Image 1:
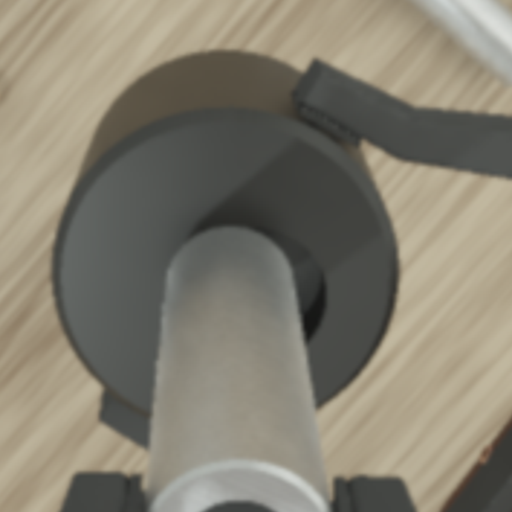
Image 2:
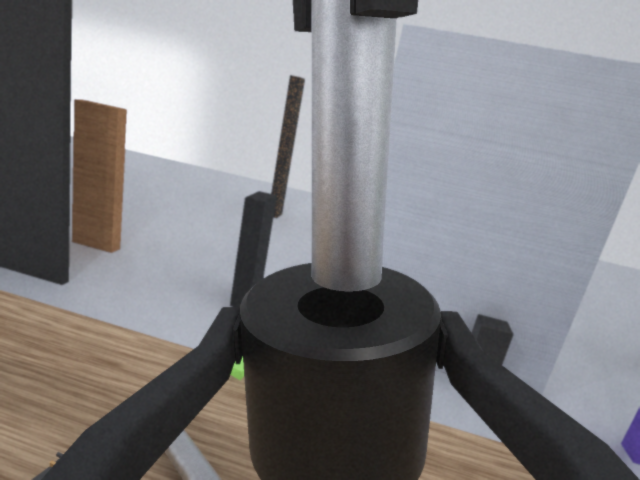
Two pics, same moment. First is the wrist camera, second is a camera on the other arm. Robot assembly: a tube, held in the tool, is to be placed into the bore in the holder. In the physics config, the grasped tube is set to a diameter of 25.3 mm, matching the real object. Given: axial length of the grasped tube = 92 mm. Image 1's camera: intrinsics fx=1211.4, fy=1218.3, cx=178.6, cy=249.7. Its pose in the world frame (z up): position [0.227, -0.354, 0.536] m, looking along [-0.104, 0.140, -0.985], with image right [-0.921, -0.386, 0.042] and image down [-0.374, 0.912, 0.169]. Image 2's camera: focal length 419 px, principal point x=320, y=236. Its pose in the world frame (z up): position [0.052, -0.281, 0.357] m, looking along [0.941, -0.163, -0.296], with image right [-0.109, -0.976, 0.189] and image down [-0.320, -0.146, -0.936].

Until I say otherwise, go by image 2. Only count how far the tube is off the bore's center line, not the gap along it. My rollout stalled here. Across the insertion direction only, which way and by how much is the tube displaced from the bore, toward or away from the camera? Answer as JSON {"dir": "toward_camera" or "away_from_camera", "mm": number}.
{"dir": "away_from_camera", "mm": 7.2}
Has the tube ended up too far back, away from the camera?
Yes
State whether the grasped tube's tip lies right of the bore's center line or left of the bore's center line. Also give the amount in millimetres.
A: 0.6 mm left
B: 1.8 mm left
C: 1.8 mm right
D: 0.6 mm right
C
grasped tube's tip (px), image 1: x=229, y=287
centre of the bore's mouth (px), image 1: x=253, y=297
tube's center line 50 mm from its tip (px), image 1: x=233, y=401
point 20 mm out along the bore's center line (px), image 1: x=256, y=337
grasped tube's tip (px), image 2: x=346, y=275
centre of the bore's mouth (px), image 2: x=340, y=304
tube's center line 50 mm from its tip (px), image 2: x=350, y=135
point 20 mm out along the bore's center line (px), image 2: x=341, y=251
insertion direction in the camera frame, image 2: [0.00, 0.95, 0.32]
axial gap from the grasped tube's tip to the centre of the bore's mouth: 8.0 mm
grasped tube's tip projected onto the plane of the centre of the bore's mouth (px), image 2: x=345, y=295
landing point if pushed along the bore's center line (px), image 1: x=229, y=273
